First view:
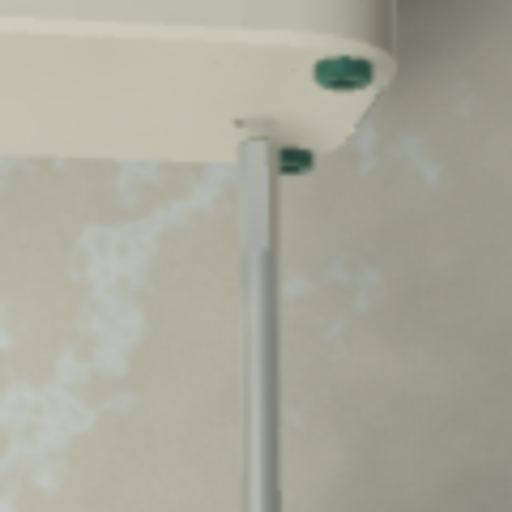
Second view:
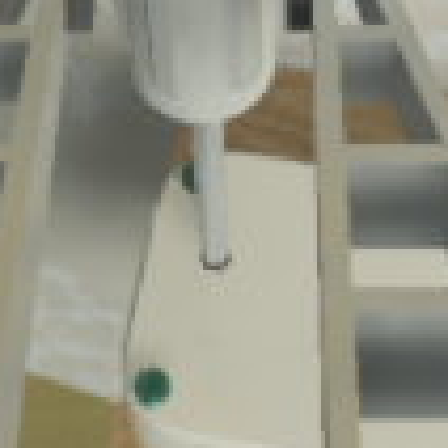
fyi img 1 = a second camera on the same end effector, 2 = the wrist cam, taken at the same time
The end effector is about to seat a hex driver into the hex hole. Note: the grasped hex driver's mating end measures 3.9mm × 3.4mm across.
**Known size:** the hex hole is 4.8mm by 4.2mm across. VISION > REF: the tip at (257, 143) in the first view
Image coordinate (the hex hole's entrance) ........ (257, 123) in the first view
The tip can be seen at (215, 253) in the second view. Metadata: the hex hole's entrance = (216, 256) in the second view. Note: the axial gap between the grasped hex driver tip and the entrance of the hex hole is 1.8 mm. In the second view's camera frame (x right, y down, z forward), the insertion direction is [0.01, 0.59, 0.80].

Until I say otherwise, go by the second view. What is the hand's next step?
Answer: Roll the hex driver 10° clockwise, as seen from its rear end. Then push it straight in.
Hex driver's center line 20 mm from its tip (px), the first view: (259, 360)
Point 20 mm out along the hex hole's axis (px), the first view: (258, 341)
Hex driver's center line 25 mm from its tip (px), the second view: (210, 178)
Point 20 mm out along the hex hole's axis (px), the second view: (212, 197)
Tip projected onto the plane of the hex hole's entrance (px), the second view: (215, 258)
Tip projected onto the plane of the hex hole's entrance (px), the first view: (257, 122)
